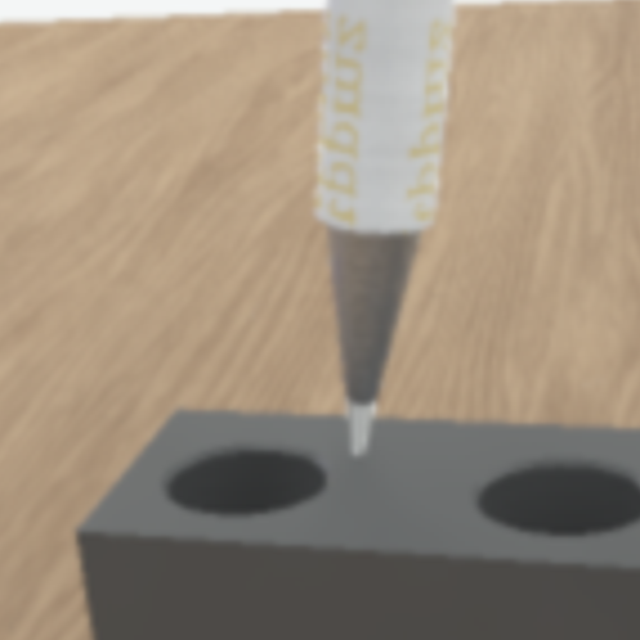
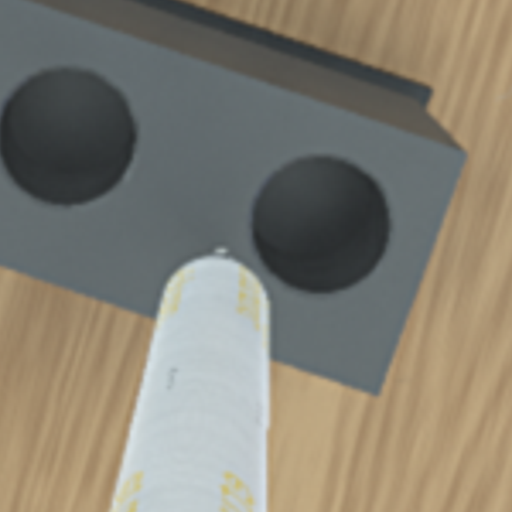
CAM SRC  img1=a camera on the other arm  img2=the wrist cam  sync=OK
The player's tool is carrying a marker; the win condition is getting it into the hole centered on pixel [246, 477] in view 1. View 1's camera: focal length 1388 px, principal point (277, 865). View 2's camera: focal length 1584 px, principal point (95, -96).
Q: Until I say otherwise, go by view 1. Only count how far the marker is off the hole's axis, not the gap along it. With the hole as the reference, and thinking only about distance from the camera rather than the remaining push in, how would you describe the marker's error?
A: Further from the camera than the target
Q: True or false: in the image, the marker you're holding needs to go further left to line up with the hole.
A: True
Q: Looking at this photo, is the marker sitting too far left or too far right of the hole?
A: It's sitting too far right.
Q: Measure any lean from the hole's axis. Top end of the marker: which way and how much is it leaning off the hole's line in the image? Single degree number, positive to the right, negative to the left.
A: 5°
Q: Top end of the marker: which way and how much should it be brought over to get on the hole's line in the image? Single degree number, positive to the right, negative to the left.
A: -5°
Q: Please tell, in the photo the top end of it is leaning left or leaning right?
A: right
